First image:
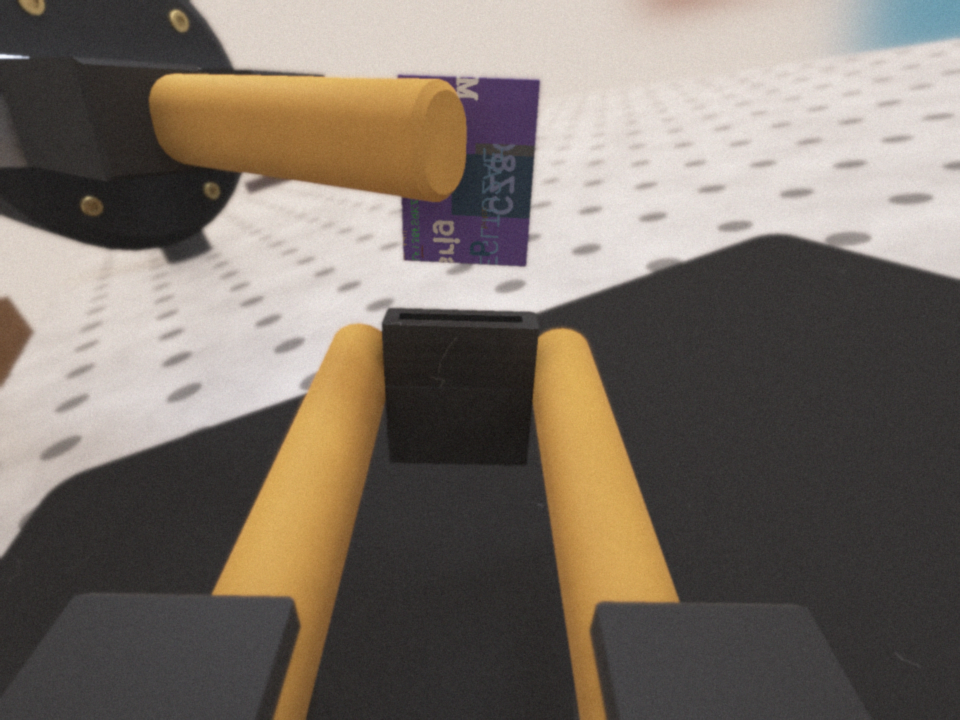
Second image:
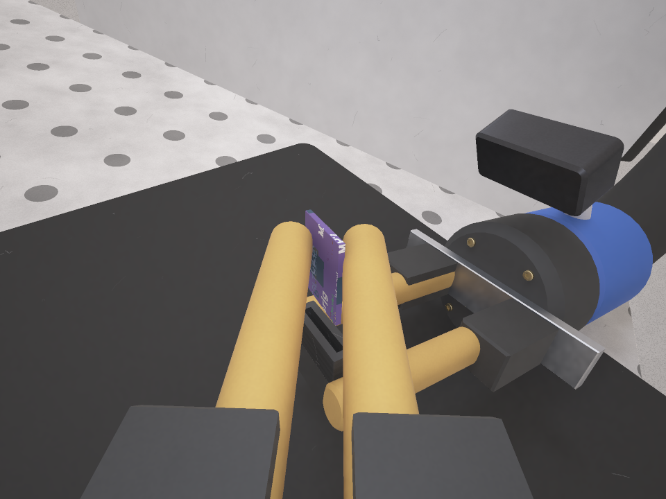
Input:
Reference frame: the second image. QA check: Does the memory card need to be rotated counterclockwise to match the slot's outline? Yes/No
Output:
Yes
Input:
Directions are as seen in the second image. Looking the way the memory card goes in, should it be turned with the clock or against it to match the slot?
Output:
Against it
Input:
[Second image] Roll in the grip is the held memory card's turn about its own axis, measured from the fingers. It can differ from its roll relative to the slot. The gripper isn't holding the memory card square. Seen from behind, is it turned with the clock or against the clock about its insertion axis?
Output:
It's turned against the clock.
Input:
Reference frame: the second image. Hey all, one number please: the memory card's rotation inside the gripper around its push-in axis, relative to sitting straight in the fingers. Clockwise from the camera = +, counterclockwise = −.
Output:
-28°
